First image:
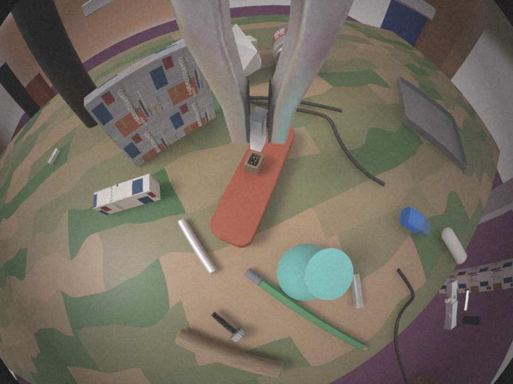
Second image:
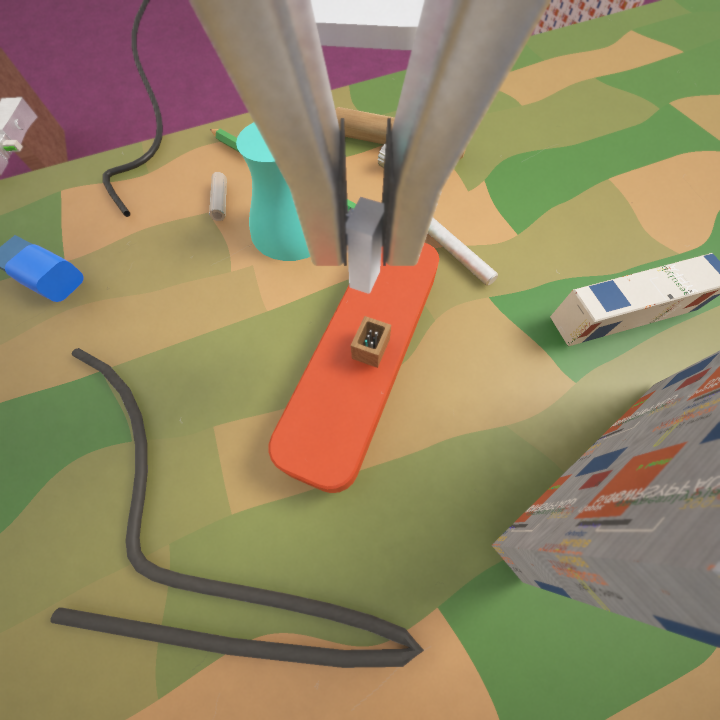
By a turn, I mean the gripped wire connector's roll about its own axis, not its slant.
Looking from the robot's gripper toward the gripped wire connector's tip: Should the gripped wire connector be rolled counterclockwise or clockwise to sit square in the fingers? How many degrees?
22° counterclockwise
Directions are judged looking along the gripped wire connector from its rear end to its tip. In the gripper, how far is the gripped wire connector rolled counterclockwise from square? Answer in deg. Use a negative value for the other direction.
-22
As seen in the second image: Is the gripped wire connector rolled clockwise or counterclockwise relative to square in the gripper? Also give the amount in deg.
22° clockwise
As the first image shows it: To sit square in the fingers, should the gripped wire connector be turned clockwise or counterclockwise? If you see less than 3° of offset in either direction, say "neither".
counterclockwise
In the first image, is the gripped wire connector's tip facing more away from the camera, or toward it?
away
